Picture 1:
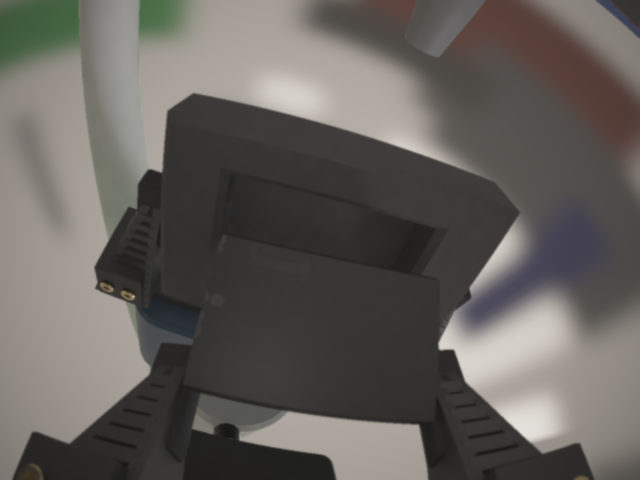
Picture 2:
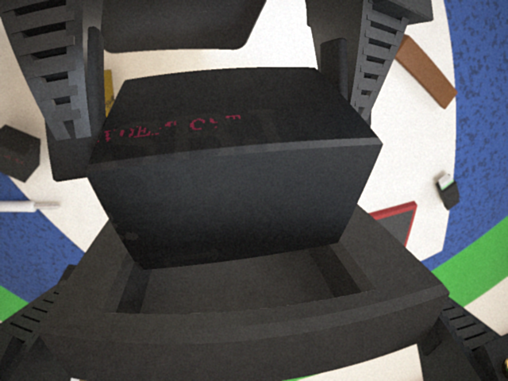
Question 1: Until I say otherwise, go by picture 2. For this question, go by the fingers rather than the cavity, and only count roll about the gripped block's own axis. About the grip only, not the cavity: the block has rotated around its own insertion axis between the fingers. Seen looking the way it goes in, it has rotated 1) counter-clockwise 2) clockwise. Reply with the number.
2
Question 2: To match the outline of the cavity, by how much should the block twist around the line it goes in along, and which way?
Clockwise, 4°.
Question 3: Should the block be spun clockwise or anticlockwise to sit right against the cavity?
clockwise
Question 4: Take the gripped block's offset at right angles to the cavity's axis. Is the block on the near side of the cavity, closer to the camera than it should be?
No
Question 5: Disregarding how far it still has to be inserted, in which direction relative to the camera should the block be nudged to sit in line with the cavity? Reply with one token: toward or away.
toward
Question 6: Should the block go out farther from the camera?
No
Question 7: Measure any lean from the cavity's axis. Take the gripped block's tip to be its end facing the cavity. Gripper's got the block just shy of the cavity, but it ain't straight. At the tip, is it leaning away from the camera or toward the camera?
Away
